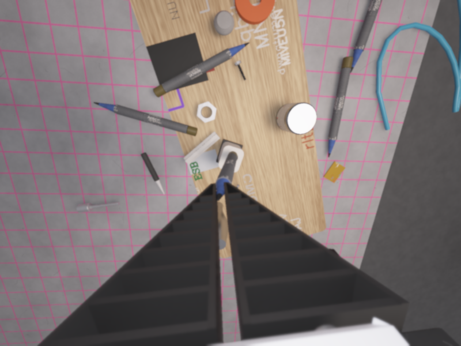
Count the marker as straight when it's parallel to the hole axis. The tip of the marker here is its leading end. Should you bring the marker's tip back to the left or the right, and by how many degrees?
The left, 9°
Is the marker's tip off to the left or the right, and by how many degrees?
The right, 9°
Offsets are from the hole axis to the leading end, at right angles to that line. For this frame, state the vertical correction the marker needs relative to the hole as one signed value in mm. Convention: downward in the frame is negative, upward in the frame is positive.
-3.7 mm
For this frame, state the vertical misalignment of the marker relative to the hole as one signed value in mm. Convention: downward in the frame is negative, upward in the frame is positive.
+3.7 mm
